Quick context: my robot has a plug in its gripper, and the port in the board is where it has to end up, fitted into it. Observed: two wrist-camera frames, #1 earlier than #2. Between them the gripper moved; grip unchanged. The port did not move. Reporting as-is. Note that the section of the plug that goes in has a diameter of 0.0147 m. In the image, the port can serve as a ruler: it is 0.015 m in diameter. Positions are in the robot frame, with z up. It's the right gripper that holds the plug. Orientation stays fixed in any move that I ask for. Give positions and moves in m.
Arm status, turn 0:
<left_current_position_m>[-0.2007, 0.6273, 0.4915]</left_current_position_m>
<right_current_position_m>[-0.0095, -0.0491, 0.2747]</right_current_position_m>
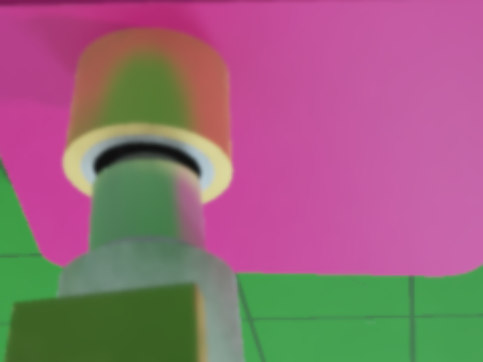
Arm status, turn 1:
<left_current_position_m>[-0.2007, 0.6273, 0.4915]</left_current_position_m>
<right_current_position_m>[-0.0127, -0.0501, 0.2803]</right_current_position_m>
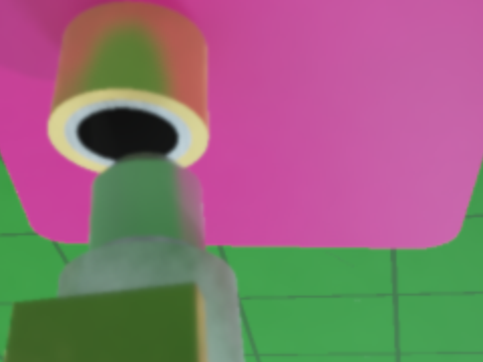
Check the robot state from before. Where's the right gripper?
[-0.0127, -0.0501, 0.2803]
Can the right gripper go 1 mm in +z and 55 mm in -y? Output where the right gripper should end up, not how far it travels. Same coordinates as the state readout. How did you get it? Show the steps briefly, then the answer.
Now at [-0.0127, -0.0501, 0.2803]
Move by [0.0000, -0.0550, 0.0010]
x: -0.0127 + 0.0000 = -0.0127
y: -0.0501 - 0.0550 = -0.1051
z: 0.2803 + 0.0010 = 0.2813
Answer: [-0.0127, -0.1051, 0.2813]
